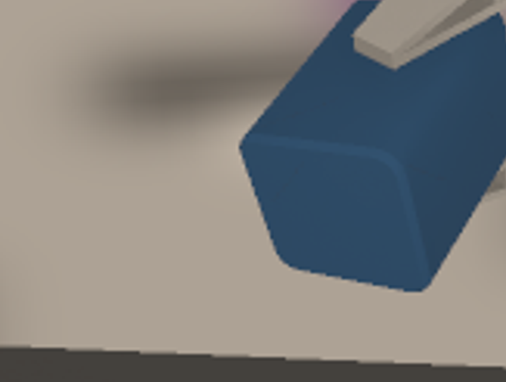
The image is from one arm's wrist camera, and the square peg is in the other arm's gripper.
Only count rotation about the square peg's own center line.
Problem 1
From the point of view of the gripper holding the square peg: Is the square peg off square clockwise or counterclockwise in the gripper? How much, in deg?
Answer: Clockwise, 4 degrees

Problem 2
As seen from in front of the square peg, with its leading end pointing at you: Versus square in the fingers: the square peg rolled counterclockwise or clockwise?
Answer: Counterclockwise
